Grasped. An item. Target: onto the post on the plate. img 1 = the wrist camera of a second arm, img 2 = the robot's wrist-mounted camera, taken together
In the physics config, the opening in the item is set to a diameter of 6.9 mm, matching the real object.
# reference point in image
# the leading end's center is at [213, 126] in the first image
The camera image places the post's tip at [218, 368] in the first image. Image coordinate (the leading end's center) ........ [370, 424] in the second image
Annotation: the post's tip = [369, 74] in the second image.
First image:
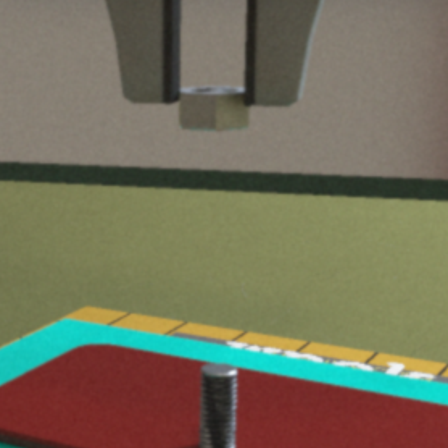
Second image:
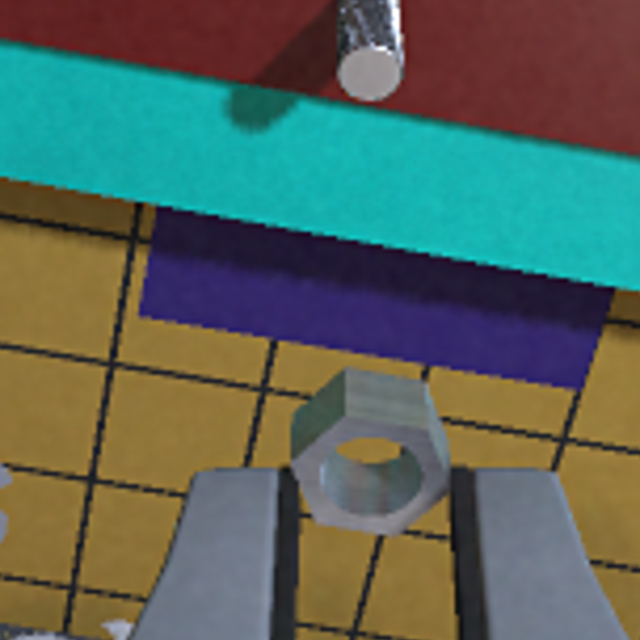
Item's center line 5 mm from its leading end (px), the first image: [214, 90]
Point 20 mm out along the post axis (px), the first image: [221, 244]
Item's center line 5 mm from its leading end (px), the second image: [371, 476]
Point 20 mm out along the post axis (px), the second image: [371, 202]
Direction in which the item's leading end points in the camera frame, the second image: [0.03, -0.42, 0.91]
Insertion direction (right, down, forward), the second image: [0.03, -0.42, 0.91]
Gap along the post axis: 38.6 mm
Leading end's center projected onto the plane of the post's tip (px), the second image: [367, 129]
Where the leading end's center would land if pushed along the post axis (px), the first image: [208, 380]

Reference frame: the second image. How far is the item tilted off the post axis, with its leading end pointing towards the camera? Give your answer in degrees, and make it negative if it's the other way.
0.0

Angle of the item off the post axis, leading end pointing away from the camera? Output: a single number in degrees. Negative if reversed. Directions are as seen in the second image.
0.0

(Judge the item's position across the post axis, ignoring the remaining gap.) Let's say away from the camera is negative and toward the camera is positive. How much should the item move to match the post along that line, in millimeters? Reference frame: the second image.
+5.7 mm

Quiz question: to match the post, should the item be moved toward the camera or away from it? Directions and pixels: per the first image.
Away from it

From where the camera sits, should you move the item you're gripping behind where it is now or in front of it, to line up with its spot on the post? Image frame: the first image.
Behind
